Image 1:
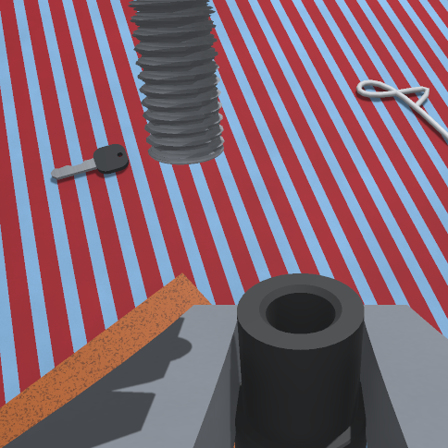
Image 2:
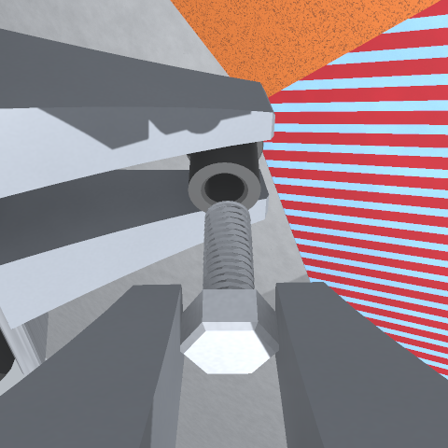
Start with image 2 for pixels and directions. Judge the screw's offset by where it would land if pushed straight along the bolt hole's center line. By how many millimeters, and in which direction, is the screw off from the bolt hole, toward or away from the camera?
11.9 mm toward the camera
